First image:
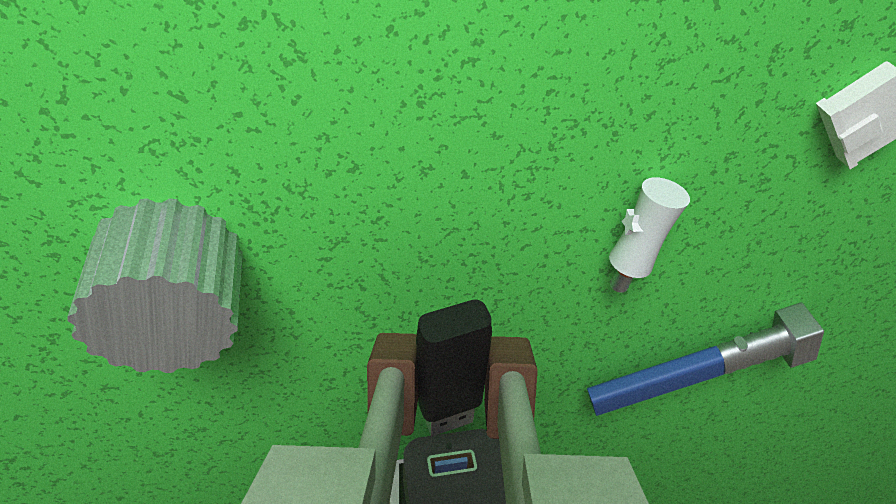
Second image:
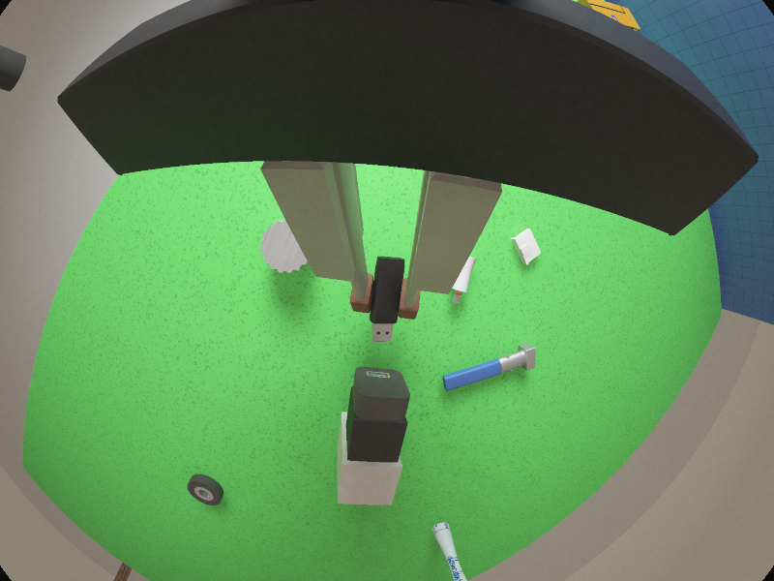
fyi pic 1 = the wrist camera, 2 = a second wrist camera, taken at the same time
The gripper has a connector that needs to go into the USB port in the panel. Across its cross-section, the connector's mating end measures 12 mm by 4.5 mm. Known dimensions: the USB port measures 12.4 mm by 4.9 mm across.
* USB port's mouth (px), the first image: (452, 463)
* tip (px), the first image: (449, 422)
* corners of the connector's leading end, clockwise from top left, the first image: (425, 422), (467, 407), (473, 422), (431, 437)
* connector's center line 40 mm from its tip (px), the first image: (453, 343)
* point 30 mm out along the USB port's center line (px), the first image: (459, 408)
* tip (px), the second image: (380, 340)
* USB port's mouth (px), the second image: (378, 374)
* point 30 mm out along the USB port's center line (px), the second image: (386, 328)
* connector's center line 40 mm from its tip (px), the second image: (389, 273)
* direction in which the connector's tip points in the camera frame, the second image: [-0.13, 0.96, 0.26]
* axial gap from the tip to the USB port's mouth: 22.2 mm
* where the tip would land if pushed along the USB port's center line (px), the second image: (374, 373)
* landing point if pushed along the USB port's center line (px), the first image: (444, 461)

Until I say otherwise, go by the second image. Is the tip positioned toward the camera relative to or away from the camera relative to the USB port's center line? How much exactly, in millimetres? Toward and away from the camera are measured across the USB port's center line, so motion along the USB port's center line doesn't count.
away, 0.5 mm

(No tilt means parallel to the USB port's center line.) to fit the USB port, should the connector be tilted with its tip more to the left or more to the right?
left

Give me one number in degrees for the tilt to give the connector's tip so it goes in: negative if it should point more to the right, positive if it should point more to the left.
+2°

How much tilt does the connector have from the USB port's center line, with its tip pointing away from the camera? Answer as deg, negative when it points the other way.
6

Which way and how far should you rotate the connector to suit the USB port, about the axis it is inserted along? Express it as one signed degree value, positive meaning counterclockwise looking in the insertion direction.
-10°

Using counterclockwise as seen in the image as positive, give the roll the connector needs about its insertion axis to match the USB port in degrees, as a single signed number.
-10

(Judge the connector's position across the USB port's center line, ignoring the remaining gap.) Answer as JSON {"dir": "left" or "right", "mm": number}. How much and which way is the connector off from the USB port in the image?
{"dir": "left", "mm": 2.1}

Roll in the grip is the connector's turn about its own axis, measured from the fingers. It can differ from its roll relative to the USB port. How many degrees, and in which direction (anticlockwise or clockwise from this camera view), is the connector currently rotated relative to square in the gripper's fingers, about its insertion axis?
22°, anticlockwise

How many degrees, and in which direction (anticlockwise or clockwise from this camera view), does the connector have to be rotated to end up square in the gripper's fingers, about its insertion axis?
22°, clockwise

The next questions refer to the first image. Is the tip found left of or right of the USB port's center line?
left
